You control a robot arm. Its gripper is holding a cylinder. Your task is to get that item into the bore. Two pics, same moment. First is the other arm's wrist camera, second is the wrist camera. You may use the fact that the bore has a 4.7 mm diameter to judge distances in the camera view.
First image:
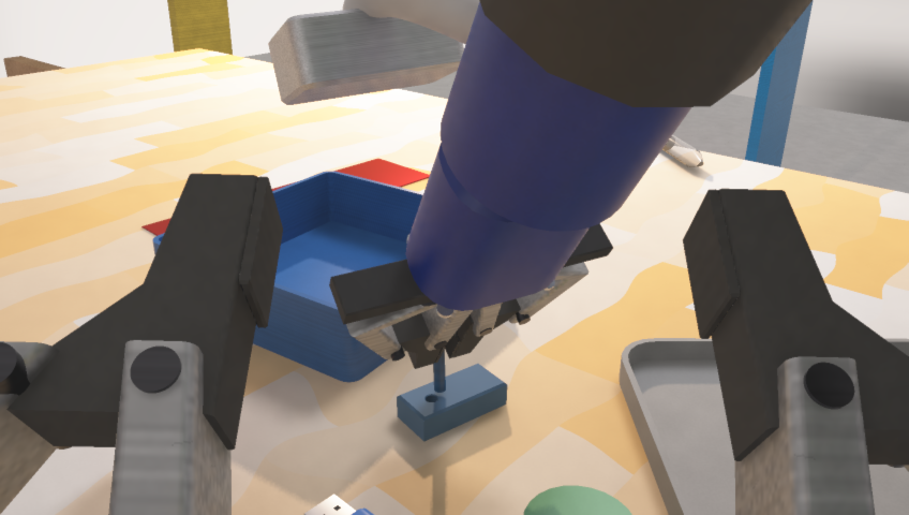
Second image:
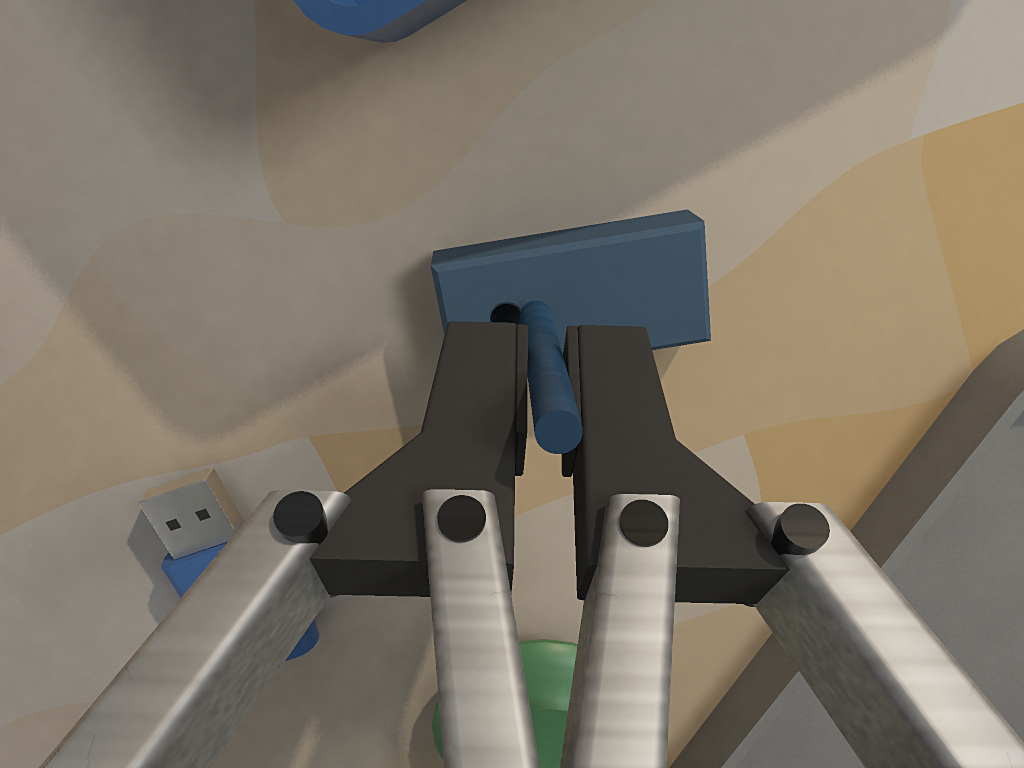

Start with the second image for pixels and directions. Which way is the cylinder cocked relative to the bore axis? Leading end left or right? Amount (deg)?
1° right

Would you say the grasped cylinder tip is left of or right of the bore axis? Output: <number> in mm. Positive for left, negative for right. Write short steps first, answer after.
Leading end at [535, 315], bore at [506, 320]
Gap along the axis ≈ 1.9 mm
Pushed straight in, it lands at [534, 311]
Its miss has a component of 29.7 px right
Scale that way ≈ 6.97 px/mm
Offset = 29.7 / 6.97 = 4.3 mm
=> -4.3

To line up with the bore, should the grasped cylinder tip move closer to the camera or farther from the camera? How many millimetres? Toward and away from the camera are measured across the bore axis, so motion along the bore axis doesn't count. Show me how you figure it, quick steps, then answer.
The second image: leading end at [535, 315], bore at [506, 320]
The first image: leading end at [440, 389], bore at [431, 398]
Let g be the gap along the axis, d the offset away from the second image's camera, and s the offset to the right in the second image
s ≈ 4.3 mm
In the second image it looks 0.0 mm out along the axis: 0.31 g + 0.95 d - 0.06 s = 0.0
In the first image it looks 3.3 mm out along the axis: 0.81 g - 0.46 d + 0.35 s = 3.3
Solving: g = 2.0 mm, d = -0.4 mm
=> 0.4 mm farther

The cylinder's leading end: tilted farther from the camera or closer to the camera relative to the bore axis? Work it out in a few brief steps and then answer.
If it were straight, the cylinder would be seen about 18° from end-on
It's seen about 16° from end-on
Its tail end leans 18 - 16 = 2° closer to the camera, so its leading end points farther from the camera
=> Farther
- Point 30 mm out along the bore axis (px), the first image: [431, 327]
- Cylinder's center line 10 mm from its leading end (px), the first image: [439, 366]
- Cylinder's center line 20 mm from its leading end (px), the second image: [544, 361]
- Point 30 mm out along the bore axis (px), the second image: [518, 405]
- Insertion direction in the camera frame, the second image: [-0.05, -0.38, 0.92]
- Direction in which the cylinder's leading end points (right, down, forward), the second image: [-0.02, -0.35, 0.94]
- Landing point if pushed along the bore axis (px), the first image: [439, 393]

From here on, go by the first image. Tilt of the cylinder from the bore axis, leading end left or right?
Right
